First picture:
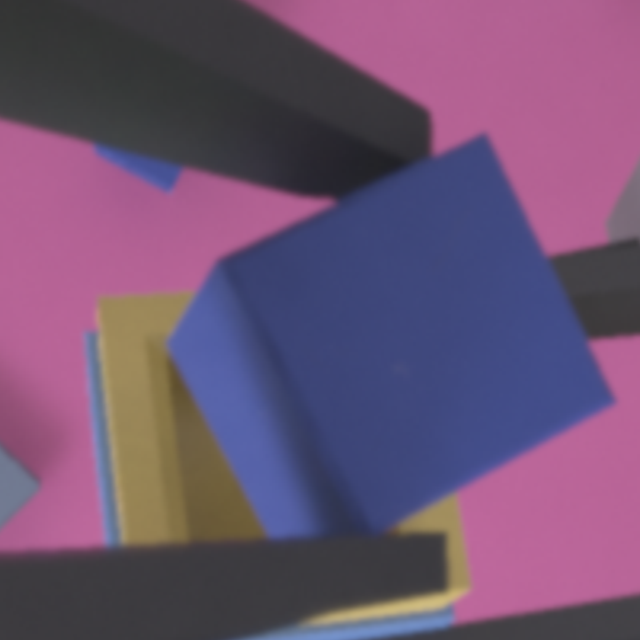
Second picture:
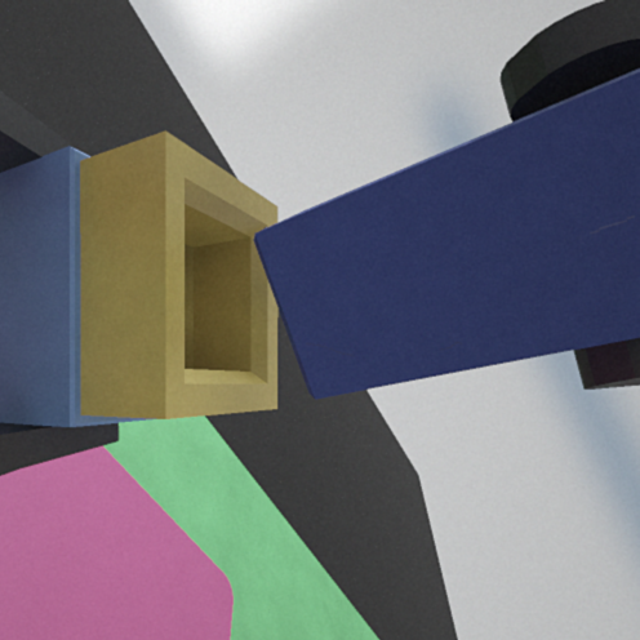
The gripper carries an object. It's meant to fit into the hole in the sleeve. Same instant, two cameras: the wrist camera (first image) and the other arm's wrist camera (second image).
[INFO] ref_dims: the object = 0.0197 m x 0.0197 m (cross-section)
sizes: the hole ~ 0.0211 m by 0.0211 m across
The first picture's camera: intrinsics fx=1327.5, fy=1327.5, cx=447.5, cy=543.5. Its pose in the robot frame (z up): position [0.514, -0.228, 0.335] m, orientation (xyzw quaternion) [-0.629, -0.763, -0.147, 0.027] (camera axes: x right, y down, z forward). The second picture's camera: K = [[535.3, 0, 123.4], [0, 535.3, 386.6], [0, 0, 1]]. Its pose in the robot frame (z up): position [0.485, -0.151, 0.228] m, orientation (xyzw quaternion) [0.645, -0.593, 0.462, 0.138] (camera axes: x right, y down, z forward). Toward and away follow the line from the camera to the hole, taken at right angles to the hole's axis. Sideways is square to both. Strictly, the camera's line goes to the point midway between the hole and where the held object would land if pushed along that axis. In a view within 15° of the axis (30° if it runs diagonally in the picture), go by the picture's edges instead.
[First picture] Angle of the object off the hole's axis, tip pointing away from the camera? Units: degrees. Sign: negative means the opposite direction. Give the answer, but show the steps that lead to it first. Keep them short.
Tip at x=313, y=394
30 mm back along its center line: x=393, y=351
If it were straight, that would be at x=371, y=266
The difference has a component of 63.9 px closer to the camera
At about 13.12 px/mm, that's 63.9 / 13.12 = 4.9 mm
Its tail end leans asin(4.9 / 30) = 9° that way, so its tip points farther from the camera
=> 9
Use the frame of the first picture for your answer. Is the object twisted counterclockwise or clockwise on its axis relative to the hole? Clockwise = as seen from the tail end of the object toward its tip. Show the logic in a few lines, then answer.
Across its tip, its midline runs from x=265, y=303 to x=359, y=482
Matched to the hole, that would run from x=302, y=294 to x=323, y=493
So it's rolled about 22° counterclockwise
=> counterclockwise
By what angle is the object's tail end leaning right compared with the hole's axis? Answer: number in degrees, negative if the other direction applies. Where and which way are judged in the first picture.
7
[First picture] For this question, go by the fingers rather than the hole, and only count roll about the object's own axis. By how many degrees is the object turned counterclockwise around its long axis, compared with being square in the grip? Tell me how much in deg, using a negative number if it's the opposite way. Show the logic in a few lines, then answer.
Across its tip, its midline runs from x=265, y=303 to x=359, y=482
Square in the fingers, that would run from x=309, y=293 to x=316, y=493
So it's rolled about 26° counterclockwise
=> 26
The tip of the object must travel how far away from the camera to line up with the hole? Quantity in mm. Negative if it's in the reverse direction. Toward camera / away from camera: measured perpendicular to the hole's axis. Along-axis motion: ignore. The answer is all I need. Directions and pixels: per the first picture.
-2.2
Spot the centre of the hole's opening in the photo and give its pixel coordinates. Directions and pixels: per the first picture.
x=286, y=444
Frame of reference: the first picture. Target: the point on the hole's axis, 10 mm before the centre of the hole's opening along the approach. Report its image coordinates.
x=299, y=415
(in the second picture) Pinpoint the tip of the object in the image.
x=304, y=298
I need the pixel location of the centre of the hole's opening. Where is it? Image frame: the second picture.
x=231, y=294
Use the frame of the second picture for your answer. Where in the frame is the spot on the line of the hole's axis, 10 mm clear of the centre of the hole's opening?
x=302, y=286
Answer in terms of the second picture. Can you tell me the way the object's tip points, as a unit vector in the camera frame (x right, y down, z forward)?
[-0.75, 0.20, 0.62]
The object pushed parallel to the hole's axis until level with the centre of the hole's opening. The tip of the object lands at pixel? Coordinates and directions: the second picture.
x=226, y=305
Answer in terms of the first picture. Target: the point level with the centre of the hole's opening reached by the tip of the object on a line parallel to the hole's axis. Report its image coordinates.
x=298, y=426
